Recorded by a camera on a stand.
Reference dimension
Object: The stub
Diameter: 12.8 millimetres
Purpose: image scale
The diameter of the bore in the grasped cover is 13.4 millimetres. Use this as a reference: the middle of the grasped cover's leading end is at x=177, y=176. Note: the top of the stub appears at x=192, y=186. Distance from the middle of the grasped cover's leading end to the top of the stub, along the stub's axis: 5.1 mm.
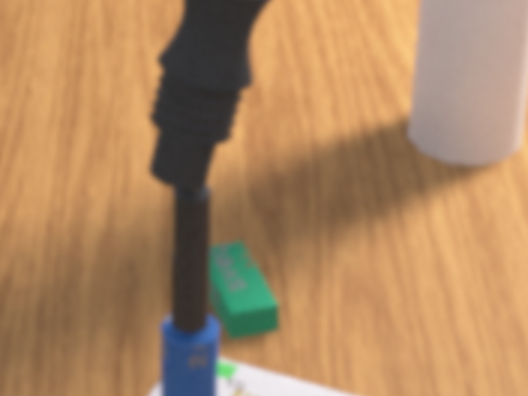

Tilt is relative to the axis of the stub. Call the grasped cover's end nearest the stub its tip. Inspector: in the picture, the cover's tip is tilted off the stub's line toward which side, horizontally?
Left
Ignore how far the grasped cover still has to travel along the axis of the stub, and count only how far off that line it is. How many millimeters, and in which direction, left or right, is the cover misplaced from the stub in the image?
4.8 mm, left
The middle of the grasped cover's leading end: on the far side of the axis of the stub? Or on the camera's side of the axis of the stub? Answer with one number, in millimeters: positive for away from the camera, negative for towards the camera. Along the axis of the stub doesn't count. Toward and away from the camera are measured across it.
-2.1
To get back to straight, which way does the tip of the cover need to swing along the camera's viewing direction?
Away from the camera
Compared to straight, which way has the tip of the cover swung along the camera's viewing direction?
Toward the camera
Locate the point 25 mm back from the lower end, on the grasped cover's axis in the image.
x=195, y=106
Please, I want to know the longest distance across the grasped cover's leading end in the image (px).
60
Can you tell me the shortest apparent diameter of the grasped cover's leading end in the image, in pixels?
25
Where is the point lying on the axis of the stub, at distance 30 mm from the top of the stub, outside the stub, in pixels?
x=193, y=107
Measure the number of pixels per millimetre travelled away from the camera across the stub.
1.7
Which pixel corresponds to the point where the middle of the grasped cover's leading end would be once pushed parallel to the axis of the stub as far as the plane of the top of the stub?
x=177, y=189
